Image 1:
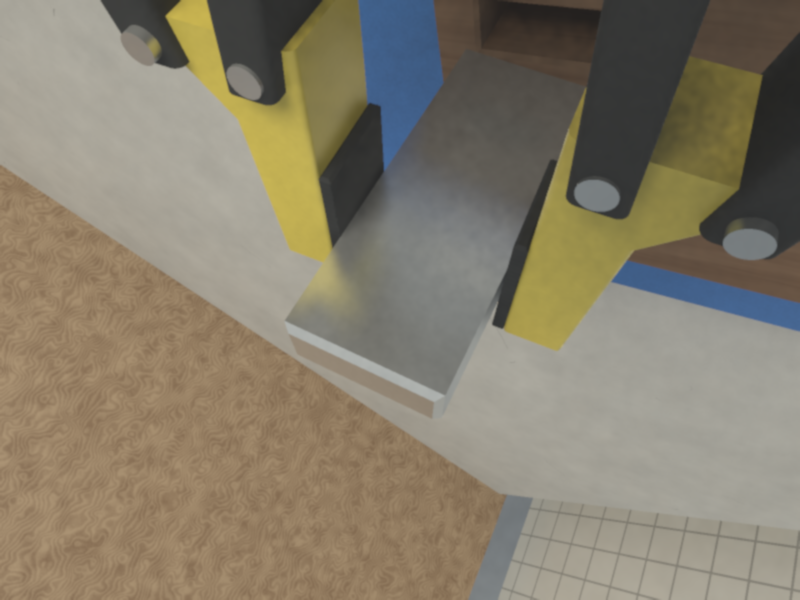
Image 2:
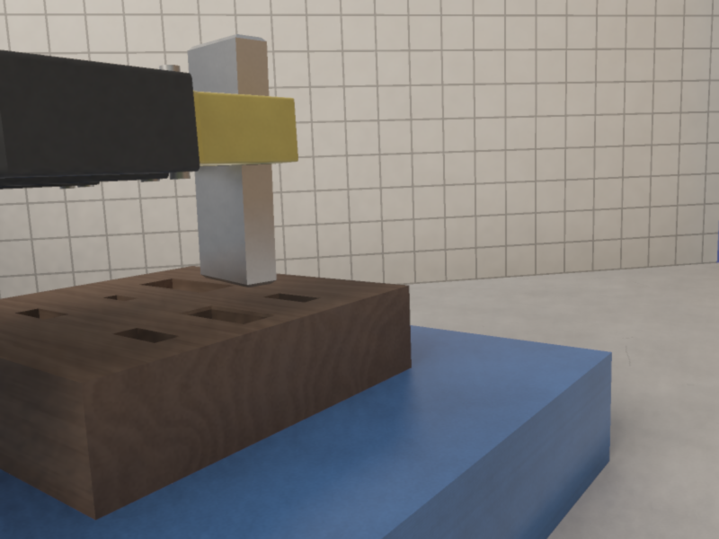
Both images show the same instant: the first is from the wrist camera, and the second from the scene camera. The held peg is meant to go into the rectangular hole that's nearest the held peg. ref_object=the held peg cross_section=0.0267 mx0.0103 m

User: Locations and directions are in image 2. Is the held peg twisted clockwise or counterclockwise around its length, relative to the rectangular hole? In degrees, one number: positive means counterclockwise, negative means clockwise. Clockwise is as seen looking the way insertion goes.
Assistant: -10
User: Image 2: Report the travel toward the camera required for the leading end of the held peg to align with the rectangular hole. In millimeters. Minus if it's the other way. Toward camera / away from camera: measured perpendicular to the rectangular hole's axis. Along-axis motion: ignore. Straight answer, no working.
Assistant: 3
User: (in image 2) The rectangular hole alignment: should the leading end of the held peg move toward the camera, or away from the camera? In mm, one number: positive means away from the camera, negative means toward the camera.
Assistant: -3
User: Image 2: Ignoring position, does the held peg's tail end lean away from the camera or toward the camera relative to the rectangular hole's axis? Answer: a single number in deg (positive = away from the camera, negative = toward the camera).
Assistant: -1
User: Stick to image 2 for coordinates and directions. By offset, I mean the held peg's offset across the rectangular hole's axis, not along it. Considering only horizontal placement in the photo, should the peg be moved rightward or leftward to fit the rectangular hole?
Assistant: It should be moved leftward.
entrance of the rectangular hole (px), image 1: (542, 34)
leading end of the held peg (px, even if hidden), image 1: (526, 86)
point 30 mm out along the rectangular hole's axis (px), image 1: (489, 132)
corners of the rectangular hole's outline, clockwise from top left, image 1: (476, 0), (615, 14), (607, 68), (479, 51)
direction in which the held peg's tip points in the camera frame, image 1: [0.45, -0.79, 0.42]
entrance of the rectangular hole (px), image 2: (226, 314)
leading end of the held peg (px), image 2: (237, 280)
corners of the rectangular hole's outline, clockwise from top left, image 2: (182, 313), (211, 306), (272, 315), (243, 323)
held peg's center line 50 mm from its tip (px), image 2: (229, 115)
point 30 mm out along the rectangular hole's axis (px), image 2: (219, 215)
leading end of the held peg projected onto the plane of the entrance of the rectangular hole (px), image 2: (239, 310)
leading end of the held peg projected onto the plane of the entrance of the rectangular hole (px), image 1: (541, 57)
